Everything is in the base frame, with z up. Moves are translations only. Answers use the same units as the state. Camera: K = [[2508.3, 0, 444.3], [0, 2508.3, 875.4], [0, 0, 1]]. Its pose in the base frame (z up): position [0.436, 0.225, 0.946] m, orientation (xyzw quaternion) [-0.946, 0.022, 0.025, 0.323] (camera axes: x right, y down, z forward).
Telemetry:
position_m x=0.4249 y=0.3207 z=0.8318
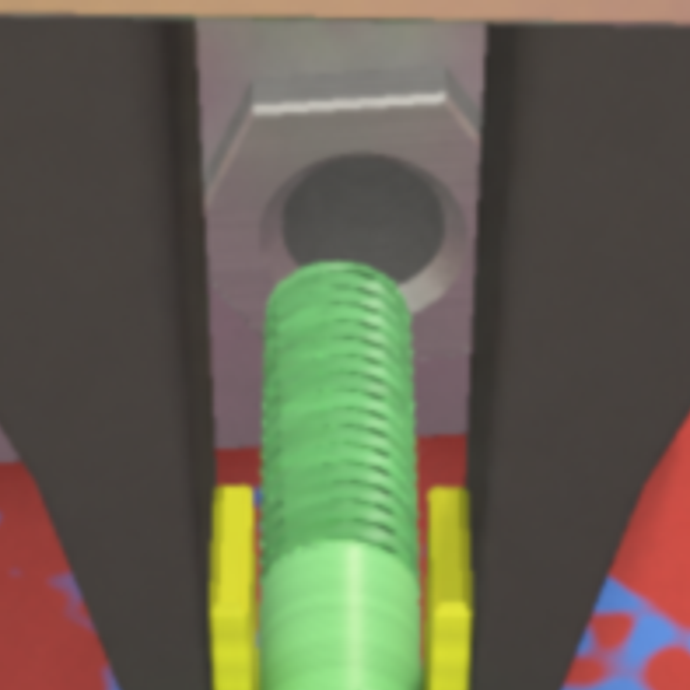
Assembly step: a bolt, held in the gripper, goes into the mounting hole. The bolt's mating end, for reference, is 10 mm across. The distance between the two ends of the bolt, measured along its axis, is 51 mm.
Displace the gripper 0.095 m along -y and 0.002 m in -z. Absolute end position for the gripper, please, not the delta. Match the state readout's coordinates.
x=0.4249 y=0.2257 z=0.8298
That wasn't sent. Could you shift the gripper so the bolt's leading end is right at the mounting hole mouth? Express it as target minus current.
x=0.0017 y=0.0088 z=-0.0009
